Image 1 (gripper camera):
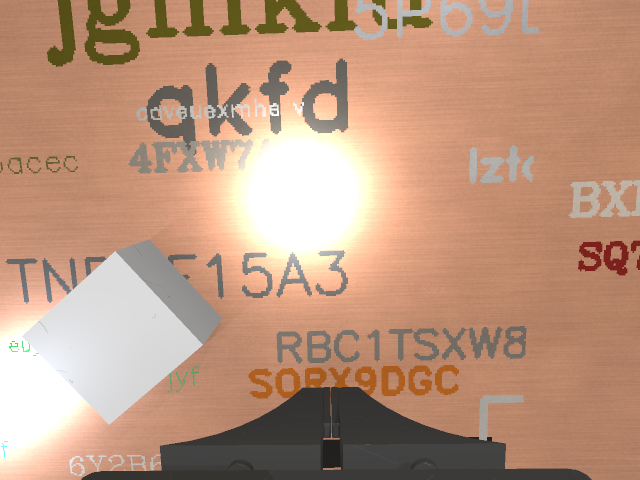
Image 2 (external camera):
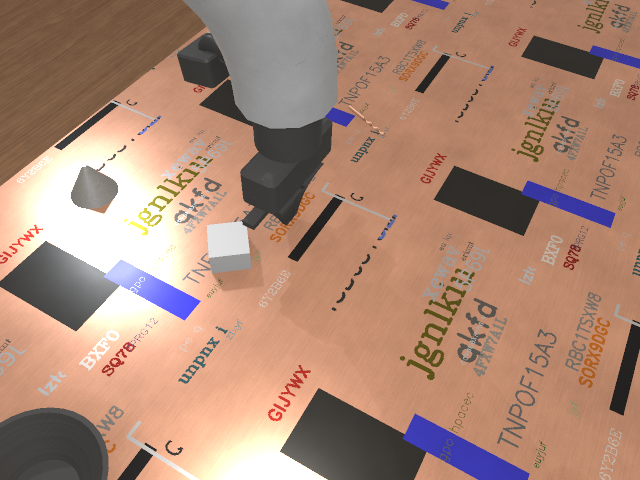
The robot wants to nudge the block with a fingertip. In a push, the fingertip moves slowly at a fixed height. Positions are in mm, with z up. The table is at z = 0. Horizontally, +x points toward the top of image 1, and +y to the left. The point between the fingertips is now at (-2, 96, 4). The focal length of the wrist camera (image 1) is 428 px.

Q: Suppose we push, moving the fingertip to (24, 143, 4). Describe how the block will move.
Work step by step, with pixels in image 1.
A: The push goes from (330, 392) to (178, 311).
In image 1, it goes mostly left.
The center of mass is at (130, 326). Projected to the push's height, it's at (139, 319).
The push's line passes above the center of mass.
Pushing left, above the center of mass, turns it counterclockwise.
Answer: It slides, and turns counterclockwise by about 15° (seen from above).
